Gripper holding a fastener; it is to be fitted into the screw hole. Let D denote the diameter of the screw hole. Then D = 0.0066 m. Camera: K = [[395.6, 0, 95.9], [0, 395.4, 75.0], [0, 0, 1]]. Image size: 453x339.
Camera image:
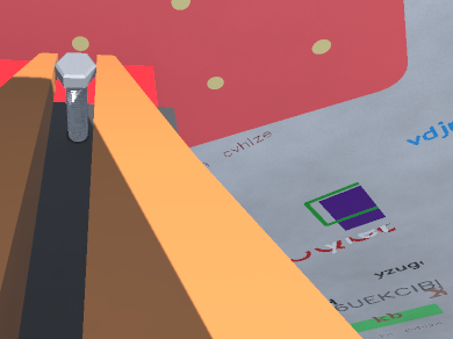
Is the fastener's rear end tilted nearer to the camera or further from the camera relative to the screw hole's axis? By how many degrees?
nearer, 7°

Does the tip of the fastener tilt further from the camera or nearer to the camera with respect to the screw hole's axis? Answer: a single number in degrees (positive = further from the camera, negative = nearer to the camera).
7

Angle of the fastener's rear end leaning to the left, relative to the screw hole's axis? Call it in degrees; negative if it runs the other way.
1

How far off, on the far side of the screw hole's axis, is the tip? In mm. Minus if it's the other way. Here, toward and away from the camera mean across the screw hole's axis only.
-1.6
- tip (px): (78, 134)
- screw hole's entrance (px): (77, 134)
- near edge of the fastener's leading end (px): (78, 142)
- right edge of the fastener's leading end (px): (87, 134)
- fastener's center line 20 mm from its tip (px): (75, 78)
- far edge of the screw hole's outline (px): (77, 125)
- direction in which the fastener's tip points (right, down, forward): [-0.01, 0.72, 0.70]
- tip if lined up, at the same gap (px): (77, 130)
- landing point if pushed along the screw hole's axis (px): (78, 138)
